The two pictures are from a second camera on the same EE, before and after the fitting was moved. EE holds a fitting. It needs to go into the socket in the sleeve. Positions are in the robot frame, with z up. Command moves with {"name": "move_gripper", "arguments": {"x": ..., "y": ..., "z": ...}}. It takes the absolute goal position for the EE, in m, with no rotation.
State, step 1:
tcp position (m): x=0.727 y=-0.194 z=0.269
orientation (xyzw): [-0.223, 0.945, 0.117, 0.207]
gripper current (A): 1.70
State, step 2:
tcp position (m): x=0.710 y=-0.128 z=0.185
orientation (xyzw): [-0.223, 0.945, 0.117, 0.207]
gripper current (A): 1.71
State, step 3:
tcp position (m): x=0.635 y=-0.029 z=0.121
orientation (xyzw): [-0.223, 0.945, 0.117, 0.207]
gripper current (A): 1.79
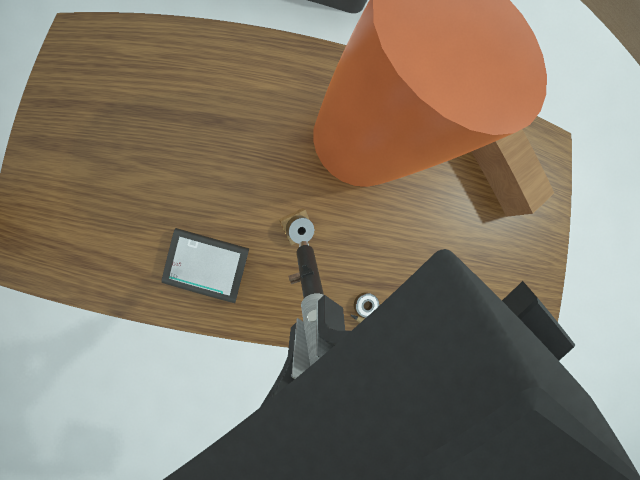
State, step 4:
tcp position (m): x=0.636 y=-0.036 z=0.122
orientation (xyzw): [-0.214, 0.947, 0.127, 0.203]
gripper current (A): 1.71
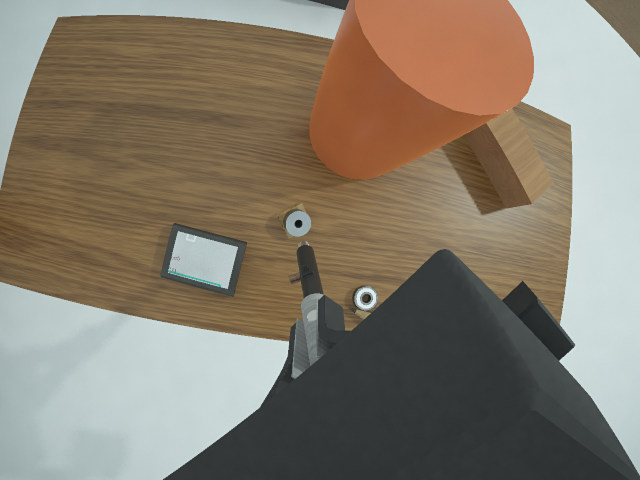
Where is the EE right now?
x=0.636 y=-0.036 z=0.122

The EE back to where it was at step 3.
{"name": "move_gripper", "arguments": {"x": 0.635, "y": -0.029, "z": 0.121}}

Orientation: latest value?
[-0.214, 0.947, 0.127, 0.203]
